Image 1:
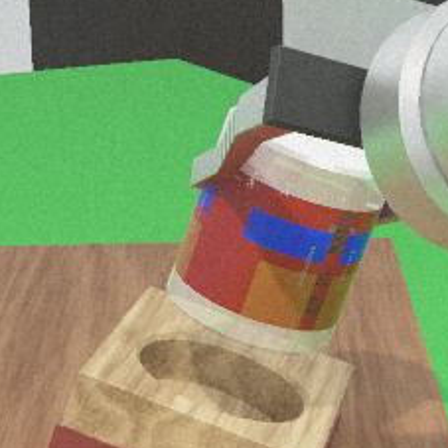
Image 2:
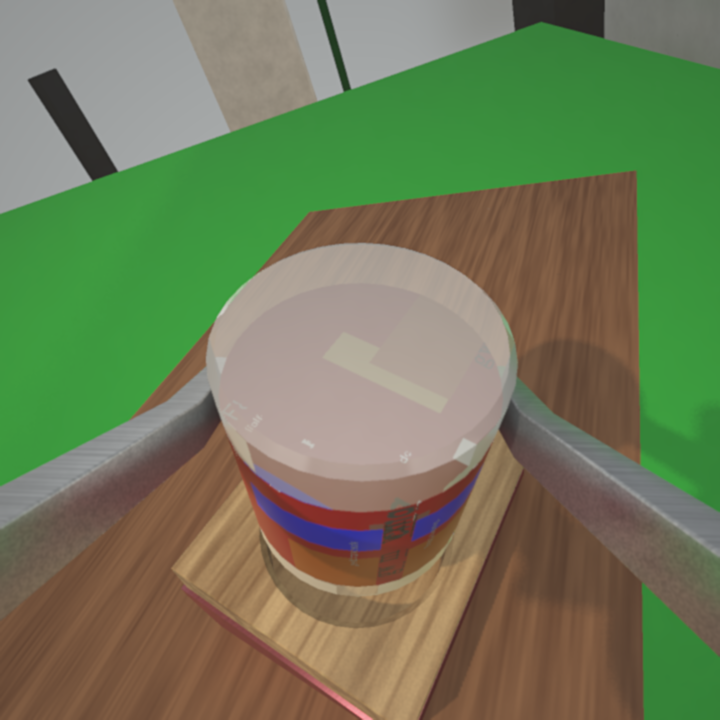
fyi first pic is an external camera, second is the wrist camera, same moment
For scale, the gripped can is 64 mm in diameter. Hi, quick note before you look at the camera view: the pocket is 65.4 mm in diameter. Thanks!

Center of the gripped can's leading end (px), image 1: (247, 316)
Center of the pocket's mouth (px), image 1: (224, 375)
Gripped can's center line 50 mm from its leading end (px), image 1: (292, 196)
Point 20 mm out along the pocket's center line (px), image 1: (241, 329)
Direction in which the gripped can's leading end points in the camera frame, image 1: [-0.35, 0.89, 0.29]
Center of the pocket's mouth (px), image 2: (357, 520)
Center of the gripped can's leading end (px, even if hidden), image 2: (358, 490)
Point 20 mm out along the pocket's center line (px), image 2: (357, 497)
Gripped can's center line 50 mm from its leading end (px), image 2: (360, 400)
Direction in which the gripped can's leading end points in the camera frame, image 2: [-0.02, 0.64, 0.77]
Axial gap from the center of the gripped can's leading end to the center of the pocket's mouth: 25.7 mm
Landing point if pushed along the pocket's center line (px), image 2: (357, 522)
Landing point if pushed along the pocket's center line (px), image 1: (224, 376)
